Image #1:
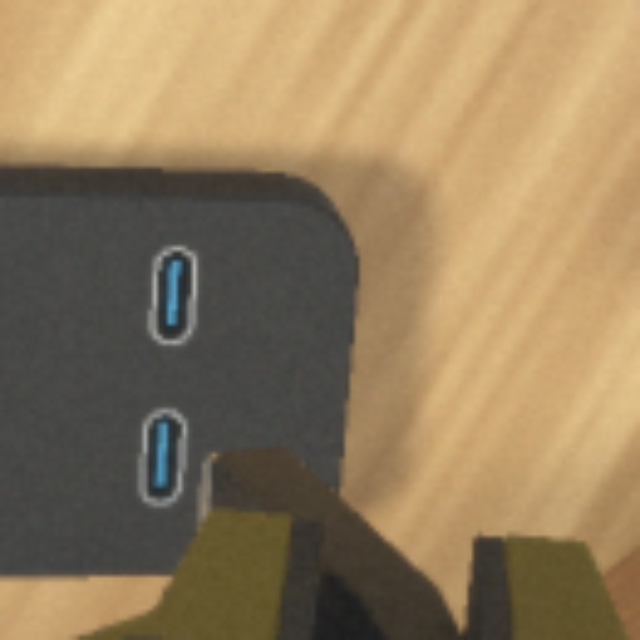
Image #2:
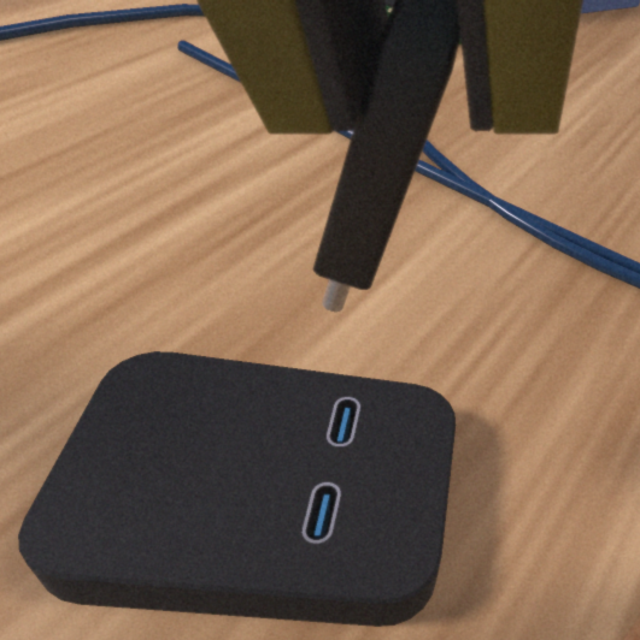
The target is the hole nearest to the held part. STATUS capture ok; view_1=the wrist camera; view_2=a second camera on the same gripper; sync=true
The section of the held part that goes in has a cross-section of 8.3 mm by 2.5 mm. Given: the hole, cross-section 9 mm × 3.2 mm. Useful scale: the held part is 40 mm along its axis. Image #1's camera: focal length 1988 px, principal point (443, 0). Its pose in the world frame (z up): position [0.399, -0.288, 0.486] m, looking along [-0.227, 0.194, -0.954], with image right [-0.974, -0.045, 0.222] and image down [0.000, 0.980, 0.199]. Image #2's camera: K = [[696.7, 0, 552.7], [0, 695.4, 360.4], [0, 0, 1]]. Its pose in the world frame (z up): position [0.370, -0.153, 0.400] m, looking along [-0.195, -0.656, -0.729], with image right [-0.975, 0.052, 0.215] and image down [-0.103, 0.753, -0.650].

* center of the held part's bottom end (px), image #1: (213, 501)
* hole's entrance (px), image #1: (173, 296)
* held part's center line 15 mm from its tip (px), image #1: (282, 576)
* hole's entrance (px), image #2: (343, 421)
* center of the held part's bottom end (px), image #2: (337, 290)
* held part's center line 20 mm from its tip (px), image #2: (382, 153)
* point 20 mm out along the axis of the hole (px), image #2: (343, 338)
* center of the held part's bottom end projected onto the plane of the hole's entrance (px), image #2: (339, 447)
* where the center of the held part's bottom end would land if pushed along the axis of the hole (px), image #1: (173, 345)
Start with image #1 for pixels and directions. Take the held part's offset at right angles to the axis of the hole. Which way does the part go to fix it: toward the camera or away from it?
Toward the camera, 4.9 mm.
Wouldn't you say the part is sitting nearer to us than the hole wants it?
No
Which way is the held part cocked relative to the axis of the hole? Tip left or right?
left
